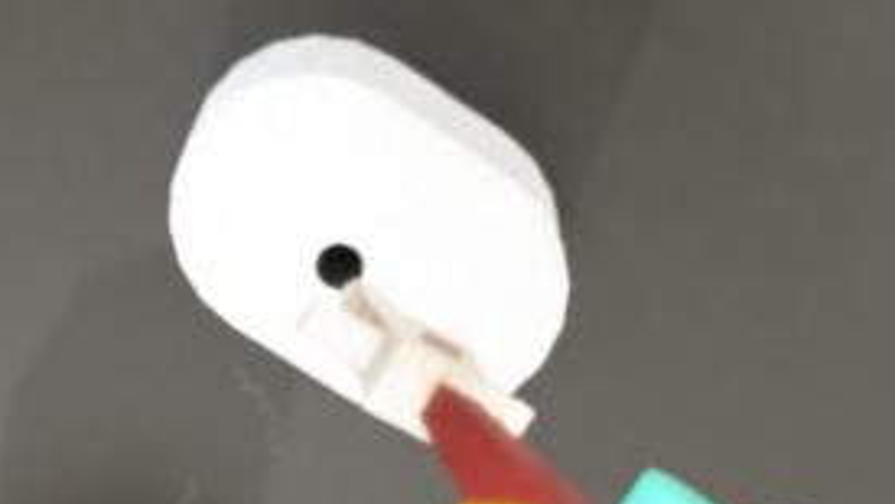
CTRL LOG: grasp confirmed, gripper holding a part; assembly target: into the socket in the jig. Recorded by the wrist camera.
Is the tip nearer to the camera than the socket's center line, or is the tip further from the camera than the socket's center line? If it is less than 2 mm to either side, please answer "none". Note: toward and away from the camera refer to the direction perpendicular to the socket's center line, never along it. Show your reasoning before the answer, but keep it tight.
Tip at [360, 300], socket at [339, 266]
Gap along the axis ≈ 9.4 mm
Pushed straight in, it lands at [364, 260]
Its miss has a component of 8.5 px nearer to the camera
Scale that way ≈ 11.93 px/mm
Offset = 8.5 / 11.93 = 0.7 mm
Final answer: none

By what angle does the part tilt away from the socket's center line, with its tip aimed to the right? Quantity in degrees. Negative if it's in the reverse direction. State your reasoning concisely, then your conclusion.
Tip at [360, 300]
30 mm back along its center line: [493, 464]
If it were straight, that would be at [348, 462]
The difference has a component of 145.4 px to the right
At about 15.89 px/mm, that's 145.4 / 15.89 = 9.2 mm
Its tail end leans asin(9.2 / 30) = 18° that way, so its tip points to the left
Final answer: -18
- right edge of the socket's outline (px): [365, 269]
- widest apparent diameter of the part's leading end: 48 px
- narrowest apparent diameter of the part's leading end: 43 px
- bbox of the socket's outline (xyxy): [313, 241, 365, 291]
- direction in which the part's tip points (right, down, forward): [-0.29, -0.40, 0.87]
